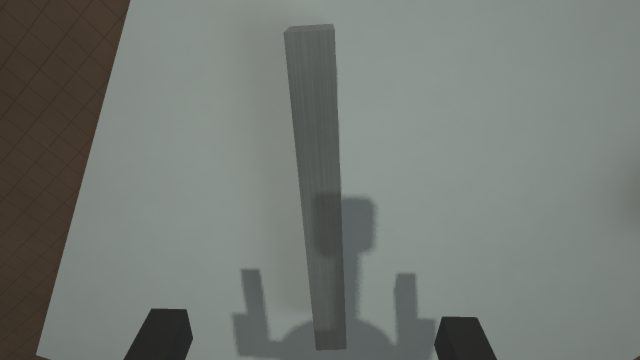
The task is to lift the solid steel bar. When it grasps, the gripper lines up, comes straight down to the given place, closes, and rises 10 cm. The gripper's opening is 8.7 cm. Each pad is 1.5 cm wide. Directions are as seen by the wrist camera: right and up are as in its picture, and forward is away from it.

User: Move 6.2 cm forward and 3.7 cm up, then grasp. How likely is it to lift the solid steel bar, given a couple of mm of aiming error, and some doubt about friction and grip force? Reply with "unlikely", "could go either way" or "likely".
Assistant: could go either way

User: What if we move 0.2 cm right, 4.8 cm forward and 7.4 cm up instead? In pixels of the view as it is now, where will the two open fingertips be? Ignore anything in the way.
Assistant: (230, 131) and (407, 137)

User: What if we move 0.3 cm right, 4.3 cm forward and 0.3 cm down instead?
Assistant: (231, 291) and (413, 296)

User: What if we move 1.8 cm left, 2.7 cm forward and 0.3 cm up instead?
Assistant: (173, 290) and (375, 295)

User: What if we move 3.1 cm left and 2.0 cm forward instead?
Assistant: (134, 302) and (346, 308)

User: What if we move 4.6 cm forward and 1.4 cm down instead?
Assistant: (226, 313) and (405, 317)

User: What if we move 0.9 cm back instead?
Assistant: (179, 334) and (447, 342)

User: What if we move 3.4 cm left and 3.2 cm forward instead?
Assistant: (139, 293) and (335, 298)

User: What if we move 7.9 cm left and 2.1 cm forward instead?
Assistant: (16, 302) and (228, 308)
